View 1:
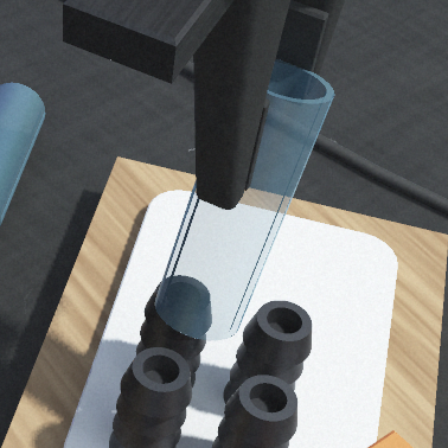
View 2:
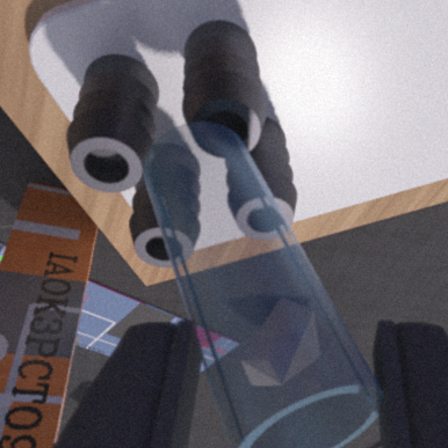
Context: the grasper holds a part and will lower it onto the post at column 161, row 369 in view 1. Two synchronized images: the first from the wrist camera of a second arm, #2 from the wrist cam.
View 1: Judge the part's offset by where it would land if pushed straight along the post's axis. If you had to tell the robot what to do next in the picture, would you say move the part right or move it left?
I'd say move it left.
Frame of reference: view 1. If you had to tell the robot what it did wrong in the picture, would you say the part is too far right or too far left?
I'd say it's too far right.
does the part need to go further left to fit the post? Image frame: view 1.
yes
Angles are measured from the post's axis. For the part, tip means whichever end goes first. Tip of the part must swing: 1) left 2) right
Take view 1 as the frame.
2
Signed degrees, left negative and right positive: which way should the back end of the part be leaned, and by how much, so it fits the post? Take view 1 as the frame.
-4.9°
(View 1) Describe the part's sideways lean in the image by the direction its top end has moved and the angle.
Right, 4.9°
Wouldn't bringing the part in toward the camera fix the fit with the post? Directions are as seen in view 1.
Yes
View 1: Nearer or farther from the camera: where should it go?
nearer
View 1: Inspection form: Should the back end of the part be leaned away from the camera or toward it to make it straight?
The back end should be leaned 13.6° toward the camera.
